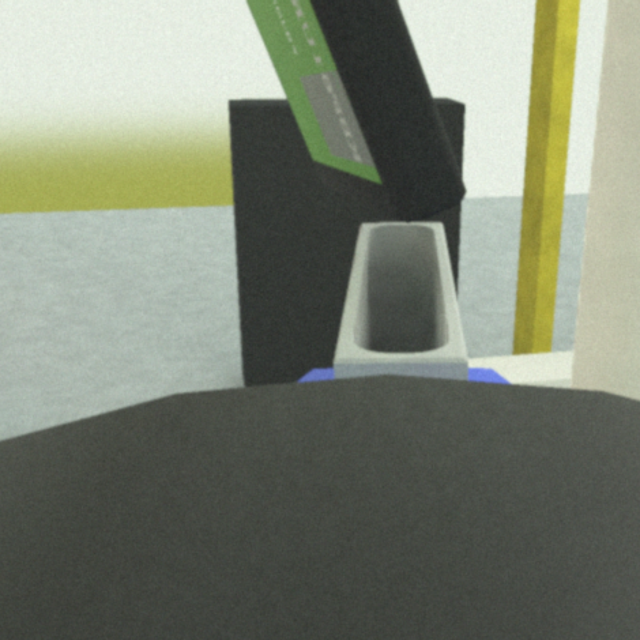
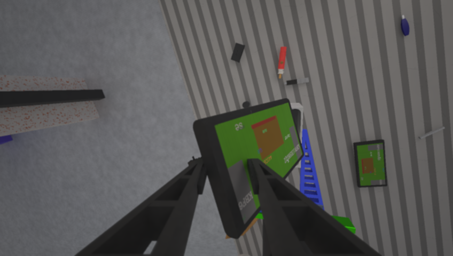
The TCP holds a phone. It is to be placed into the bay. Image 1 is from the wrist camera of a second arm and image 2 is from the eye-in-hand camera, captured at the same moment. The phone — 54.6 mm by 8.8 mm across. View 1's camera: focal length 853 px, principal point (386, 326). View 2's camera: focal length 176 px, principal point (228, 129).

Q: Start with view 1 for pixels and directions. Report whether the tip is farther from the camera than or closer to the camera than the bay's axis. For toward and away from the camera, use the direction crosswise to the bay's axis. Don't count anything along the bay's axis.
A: farther
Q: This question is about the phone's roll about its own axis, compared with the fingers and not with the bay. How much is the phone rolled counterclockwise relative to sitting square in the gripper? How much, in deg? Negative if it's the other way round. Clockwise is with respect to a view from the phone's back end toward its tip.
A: 21
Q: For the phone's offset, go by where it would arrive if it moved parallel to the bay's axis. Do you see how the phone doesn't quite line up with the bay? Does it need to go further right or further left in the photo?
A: It needs to go further right.
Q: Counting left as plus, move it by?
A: -2.4 mm
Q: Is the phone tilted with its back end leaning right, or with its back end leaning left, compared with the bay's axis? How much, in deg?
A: 21° left
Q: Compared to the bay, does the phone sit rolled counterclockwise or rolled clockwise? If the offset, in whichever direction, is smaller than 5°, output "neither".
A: counterclockwise
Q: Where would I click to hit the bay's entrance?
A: (401, 273)
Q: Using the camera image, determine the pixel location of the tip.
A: (382, 190)
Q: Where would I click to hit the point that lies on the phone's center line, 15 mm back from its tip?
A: (342, 89)
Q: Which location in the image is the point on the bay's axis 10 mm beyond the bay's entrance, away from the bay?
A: (400, 199)
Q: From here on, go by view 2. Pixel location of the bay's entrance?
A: (294, 138)
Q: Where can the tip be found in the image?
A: (292, 128)
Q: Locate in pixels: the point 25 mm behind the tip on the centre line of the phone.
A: (281, 135)
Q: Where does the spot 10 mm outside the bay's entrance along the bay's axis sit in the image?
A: (294, 141)
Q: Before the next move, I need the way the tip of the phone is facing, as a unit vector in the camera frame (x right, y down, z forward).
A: [0.60, -0.22, 0.77]
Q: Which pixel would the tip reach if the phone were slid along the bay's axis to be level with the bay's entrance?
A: (291, 126)
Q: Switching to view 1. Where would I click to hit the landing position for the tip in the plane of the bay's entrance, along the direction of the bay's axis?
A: (383, 250)
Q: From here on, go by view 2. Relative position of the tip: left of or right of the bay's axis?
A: left
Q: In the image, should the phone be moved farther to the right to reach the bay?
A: Yes
